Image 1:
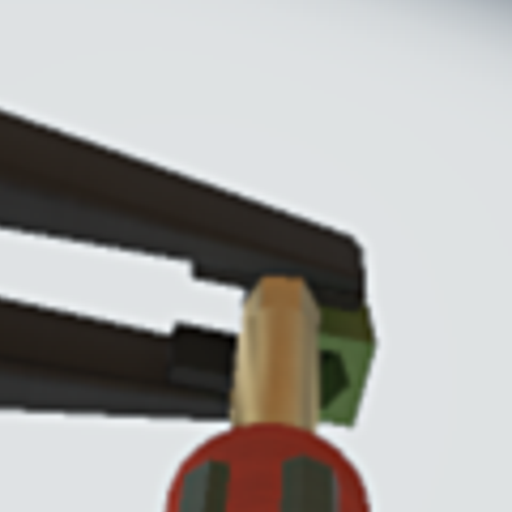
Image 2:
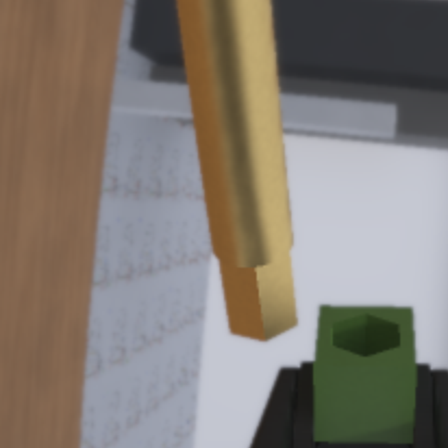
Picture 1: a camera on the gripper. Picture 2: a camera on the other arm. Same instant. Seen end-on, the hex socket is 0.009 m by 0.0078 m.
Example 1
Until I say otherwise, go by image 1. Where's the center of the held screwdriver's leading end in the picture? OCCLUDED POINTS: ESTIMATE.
(281, 307)
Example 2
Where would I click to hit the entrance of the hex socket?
(313, 378)
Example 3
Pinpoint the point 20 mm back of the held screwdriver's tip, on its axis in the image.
(276, 382)
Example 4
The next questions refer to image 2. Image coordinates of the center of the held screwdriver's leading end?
(263, 321)
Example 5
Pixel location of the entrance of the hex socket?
(365, 334)
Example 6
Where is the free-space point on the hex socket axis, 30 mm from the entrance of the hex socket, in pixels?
(369, 87)
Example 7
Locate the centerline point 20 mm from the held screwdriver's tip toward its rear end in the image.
(241, 157)
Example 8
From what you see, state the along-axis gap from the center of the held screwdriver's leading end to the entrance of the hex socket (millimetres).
5.9
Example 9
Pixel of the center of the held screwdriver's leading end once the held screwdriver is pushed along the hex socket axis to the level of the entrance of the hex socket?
(265, 366)
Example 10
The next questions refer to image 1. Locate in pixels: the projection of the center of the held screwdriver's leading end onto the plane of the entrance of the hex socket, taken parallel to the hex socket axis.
(278, 283)
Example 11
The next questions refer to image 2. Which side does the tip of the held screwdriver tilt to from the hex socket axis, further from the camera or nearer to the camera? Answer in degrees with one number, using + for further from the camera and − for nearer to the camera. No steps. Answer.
5.0
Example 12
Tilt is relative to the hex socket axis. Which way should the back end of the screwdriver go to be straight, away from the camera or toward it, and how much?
Away from the camera, 5.0 degrees.
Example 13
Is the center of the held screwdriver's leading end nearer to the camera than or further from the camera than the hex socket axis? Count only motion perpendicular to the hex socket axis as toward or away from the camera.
Nearer
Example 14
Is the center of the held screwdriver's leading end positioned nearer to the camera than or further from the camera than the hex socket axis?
Nearer
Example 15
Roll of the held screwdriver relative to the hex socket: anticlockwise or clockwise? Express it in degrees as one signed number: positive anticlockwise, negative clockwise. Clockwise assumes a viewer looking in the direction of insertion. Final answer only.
9.6
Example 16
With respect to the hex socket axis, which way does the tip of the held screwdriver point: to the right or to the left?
Right
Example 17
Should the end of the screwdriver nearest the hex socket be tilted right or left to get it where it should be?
left
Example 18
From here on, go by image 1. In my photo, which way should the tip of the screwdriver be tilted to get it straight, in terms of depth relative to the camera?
Toward the camera
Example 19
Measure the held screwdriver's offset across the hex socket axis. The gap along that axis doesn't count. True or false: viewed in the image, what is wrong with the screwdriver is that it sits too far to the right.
False
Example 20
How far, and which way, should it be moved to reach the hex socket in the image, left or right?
2.6 mm right
